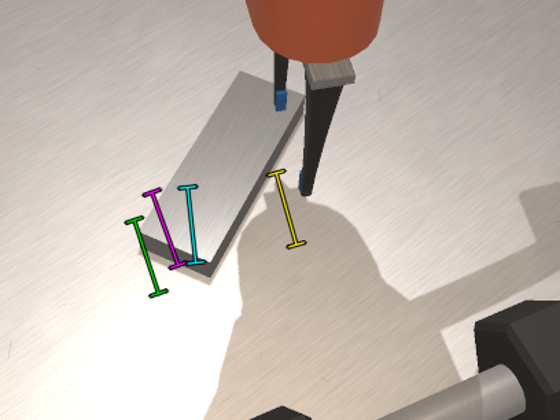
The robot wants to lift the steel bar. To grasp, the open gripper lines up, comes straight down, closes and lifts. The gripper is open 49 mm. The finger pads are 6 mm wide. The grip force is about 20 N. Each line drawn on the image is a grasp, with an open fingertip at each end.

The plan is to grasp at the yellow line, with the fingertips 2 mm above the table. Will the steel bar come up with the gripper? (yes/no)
no
